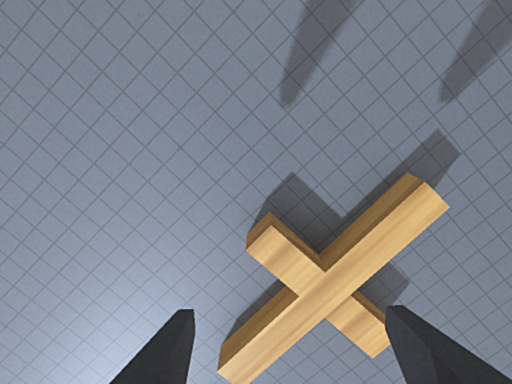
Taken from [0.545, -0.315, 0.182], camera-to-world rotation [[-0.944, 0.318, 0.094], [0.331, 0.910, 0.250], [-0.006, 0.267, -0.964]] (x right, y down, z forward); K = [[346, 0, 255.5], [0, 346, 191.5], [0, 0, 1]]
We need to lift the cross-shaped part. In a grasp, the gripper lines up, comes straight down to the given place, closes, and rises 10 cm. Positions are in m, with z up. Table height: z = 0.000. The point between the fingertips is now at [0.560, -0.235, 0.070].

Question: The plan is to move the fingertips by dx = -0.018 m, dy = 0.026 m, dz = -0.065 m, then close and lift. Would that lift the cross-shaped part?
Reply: Yes.

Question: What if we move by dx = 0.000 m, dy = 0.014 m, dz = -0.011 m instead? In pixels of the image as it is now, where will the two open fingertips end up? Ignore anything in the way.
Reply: [211, 330] and [383, 327]

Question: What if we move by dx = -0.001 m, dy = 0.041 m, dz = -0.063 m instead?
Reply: [241, 308] and [364, 306]

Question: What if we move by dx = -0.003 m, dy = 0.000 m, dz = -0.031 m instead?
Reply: [212, 275] and [366, 272]
